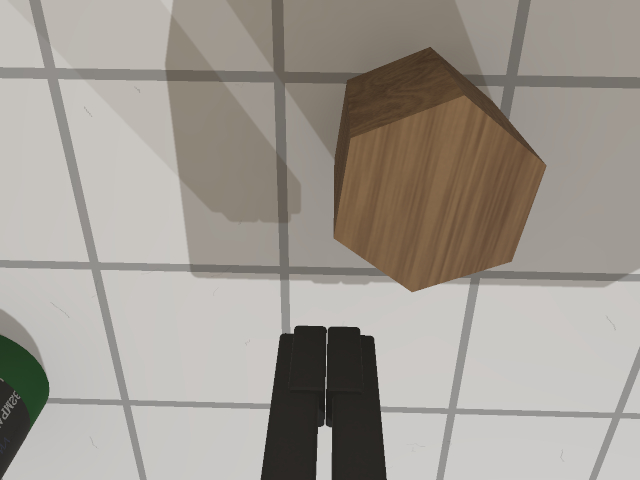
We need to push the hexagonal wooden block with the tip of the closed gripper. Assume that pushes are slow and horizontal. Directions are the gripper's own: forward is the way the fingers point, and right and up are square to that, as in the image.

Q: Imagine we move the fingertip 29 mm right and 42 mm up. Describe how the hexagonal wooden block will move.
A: It slides, and turns counterclockwise by about 35° (seen from above).
